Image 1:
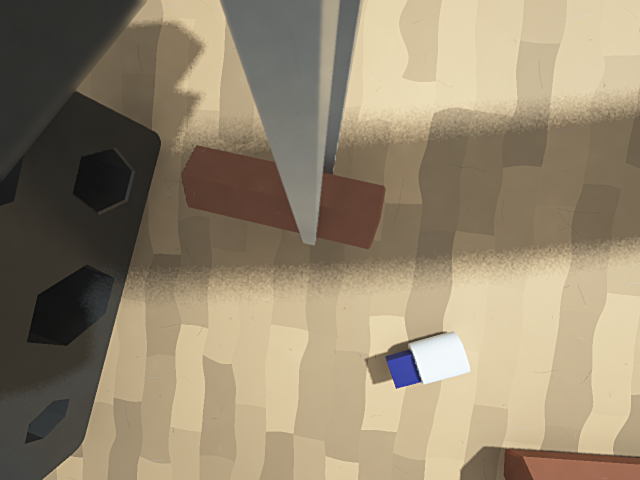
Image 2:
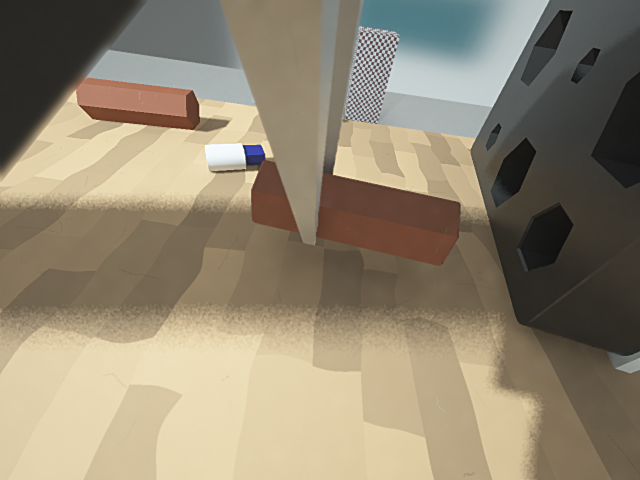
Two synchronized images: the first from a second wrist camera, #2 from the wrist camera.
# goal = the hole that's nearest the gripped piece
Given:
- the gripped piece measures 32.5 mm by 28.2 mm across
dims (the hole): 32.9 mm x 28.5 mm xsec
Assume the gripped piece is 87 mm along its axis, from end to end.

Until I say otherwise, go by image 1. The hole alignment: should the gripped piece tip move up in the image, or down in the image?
down
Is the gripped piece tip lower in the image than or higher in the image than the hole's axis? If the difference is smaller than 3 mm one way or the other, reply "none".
higher
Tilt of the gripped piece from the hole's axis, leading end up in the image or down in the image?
down
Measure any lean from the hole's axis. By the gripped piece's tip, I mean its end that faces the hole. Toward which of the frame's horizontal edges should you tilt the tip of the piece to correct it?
Toward the top edge
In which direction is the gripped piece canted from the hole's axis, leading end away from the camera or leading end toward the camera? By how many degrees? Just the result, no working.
1° away
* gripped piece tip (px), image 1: (199, 178)
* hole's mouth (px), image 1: (107, 181)
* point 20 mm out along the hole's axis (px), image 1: (143, 193)
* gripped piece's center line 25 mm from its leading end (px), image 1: (248, 189)
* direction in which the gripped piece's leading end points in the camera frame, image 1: [-0.97, -0.23, 0.07]
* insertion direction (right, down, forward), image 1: [-0.95, -0.31, 0.06]
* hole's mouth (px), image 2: (541, 238)
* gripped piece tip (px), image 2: (445, 233)
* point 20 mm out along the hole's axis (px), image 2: (497, 226)
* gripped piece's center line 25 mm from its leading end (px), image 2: (391, 221)
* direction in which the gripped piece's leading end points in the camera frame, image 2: [0.97, 0.23, -0.07]
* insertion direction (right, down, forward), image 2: [0.95, 0.28, -0.14]
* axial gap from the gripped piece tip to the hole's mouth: 45.2 mm
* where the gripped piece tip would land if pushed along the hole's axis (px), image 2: (551, 262)
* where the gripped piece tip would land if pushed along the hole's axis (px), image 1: (116, 150)
